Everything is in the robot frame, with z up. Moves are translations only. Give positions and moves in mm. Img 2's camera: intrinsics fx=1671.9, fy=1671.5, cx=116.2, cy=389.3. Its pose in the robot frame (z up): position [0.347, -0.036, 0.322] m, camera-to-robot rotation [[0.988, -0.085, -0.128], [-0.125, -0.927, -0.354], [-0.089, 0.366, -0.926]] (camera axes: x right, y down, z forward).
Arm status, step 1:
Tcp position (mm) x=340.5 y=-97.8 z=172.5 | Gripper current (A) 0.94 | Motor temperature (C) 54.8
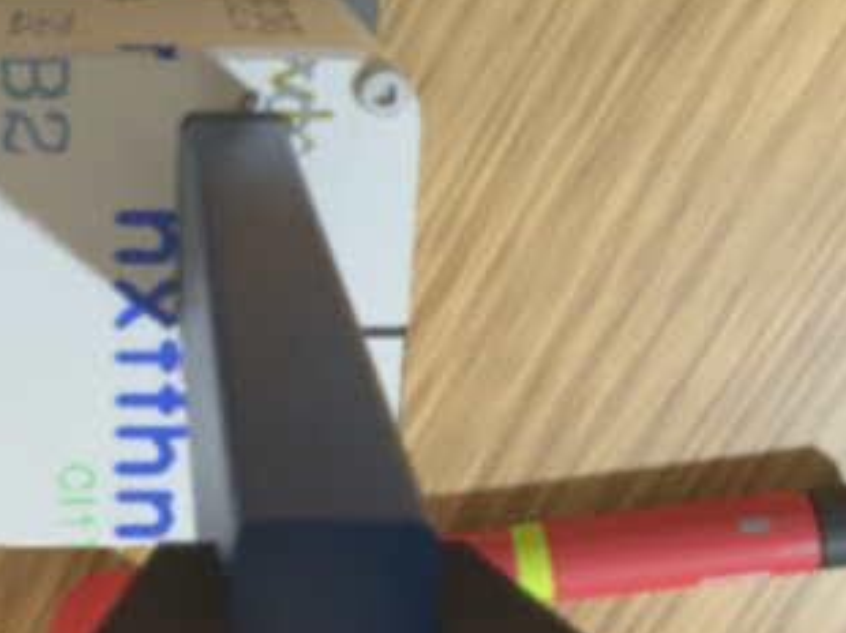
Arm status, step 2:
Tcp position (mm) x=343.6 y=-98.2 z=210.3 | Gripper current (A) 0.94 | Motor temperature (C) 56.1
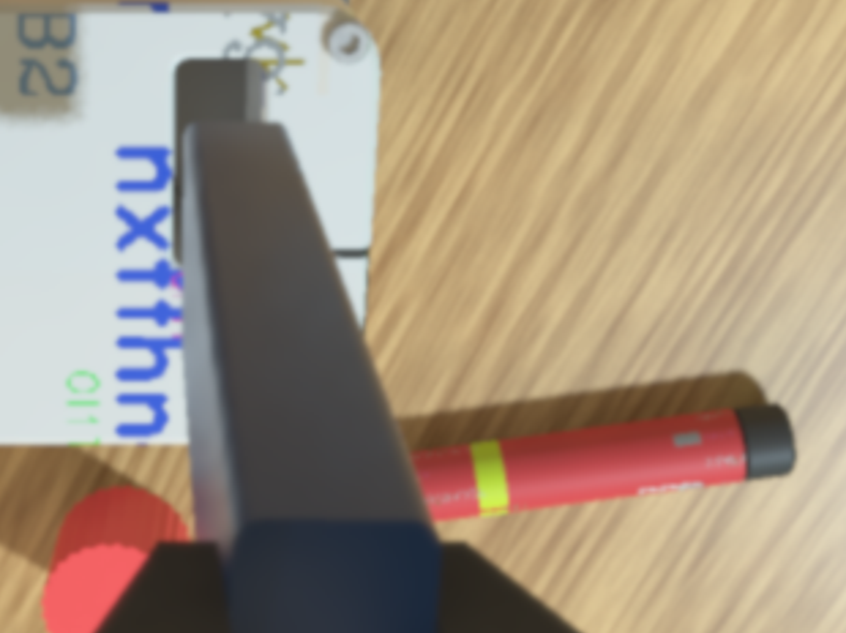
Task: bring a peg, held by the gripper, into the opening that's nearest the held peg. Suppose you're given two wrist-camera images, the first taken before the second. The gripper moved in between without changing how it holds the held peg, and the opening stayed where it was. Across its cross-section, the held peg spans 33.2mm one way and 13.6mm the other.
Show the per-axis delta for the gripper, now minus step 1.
x=3.1 y=-0.4 z=37.8
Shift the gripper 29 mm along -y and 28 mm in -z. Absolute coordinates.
x=343.6 y=-127.2 z=182.3
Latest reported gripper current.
0.94 A
